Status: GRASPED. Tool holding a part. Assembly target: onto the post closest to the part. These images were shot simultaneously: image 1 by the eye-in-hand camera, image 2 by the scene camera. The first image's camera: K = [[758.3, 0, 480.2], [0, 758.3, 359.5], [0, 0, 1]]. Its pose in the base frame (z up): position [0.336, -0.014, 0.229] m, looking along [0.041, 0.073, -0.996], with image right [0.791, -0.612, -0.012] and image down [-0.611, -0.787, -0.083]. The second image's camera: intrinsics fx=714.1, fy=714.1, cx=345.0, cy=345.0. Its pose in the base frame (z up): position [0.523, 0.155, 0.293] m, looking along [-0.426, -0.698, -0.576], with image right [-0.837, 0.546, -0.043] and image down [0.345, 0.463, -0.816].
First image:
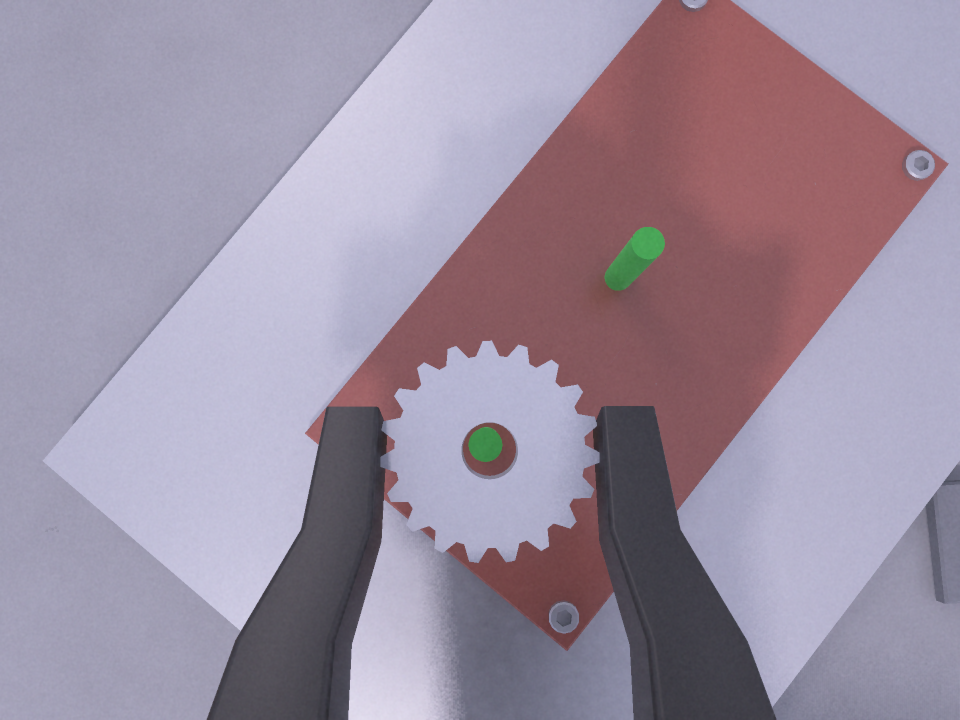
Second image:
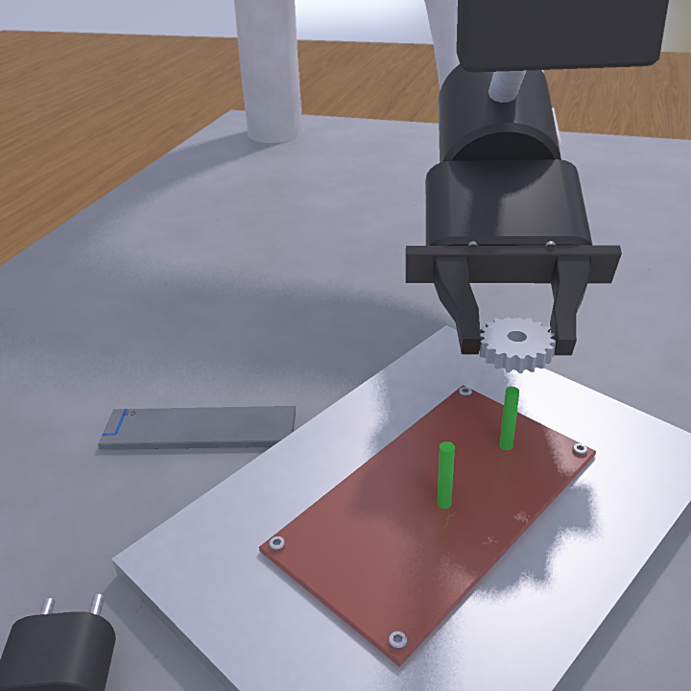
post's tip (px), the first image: (485, 444)
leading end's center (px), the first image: (489, 449)
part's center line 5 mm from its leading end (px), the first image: (489, 450)
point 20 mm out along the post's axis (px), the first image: (484, 448)
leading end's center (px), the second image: (515, 351)
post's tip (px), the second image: (512, 390)
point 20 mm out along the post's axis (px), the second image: (516, 354)
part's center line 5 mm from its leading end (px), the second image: (516, 341)
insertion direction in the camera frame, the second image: [0.04, 0.82, 0.58]
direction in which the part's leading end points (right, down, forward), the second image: [0.05, 0.81, 0.58]
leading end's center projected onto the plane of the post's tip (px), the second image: (510, 390)
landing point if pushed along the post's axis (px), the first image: (489, 445)
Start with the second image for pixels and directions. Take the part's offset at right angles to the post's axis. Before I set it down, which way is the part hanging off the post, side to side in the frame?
Left
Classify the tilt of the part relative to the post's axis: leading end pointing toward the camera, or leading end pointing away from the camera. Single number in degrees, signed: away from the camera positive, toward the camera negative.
0
